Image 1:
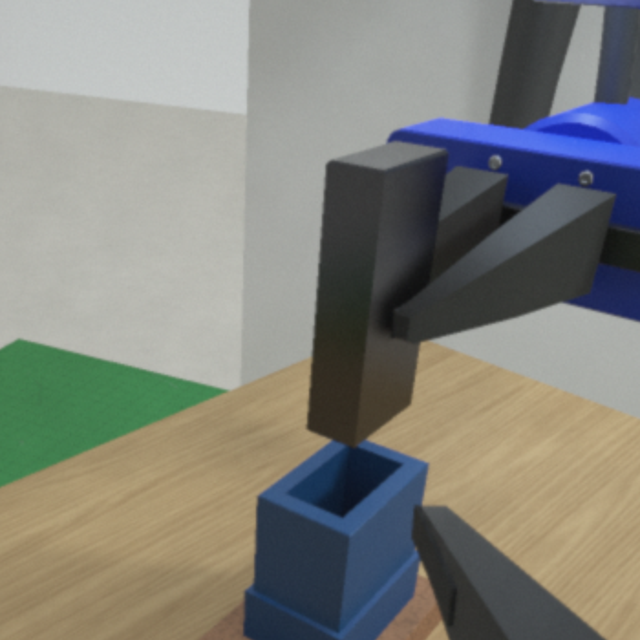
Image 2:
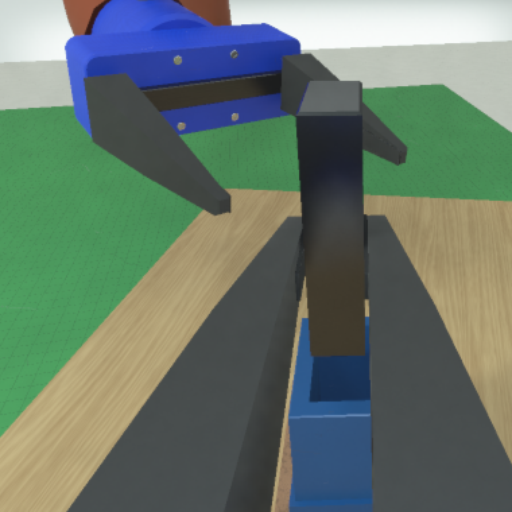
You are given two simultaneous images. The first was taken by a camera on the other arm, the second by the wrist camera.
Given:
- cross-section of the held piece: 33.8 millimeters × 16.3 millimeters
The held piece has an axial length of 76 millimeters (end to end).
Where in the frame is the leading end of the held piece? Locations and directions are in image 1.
(360, 419)

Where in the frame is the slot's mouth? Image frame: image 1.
(346, 478)

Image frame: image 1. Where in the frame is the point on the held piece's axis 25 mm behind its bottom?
(368, 341)

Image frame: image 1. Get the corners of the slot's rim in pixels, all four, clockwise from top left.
(284, 493), (349, 443), (404, 464), (342, 518)

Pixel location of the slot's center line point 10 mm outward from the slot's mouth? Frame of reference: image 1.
(349, 450)

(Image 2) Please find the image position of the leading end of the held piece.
(340, 322)

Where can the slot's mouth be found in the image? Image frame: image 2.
(342, 360)

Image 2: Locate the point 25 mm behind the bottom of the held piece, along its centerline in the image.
(337, 256)

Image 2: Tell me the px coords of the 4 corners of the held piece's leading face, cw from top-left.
(320, 294), (362, 293), (362, 355), (313, 356)

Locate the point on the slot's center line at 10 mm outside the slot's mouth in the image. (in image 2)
(341, 337)

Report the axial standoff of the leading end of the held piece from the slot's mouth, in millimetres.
19.2 mm

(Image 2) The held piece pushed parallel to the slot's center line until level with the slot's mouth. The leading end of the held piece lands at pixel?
(341, 368)

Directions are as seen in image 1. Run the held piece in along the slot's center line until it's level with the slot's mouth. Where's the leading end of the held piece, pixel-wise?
(354, 472)

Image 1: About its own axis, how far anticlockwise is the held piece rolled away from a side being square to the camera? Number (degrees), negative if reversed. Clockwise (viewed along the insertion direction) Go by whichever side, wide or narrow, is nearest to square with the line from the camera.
-28

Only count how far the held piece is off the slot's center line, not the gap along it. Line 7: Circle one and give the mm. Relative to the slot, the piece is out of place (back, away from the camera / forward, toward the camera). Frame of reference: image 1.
Back, away from the camera, 3.7 mm

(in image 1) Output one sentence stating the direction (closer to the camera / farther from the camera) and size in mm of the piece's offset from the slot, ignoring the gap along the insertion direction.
The piece is 3.7 mm farther from the camera.

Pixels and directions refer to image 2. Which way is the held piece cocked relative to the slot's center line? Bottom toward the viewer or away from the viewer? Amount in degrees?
0°
